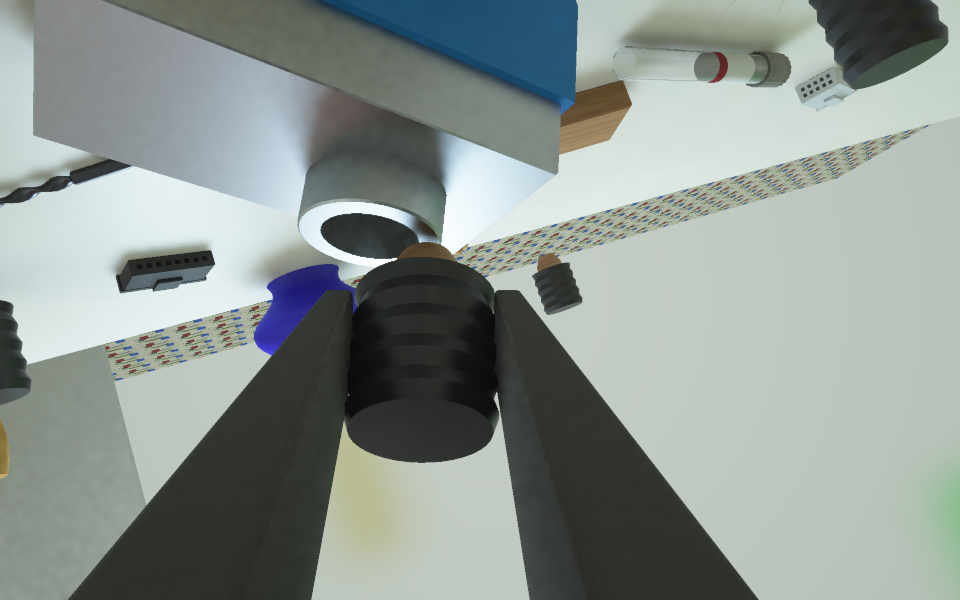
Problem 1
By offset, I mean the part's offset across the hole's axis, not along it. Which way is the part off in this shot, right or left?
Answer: It's off to the right.

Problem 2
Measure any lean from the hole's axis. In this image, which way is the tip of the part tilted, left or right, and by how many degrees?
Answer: Left, 3 degrees

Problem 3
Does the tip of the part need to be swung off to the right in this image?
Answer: Yes.

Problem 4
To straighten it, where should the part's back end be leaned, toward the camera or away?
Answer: It should be leaned away from the camera.

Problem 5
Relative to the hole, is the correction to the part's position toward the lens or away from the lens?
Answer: Toward the lens
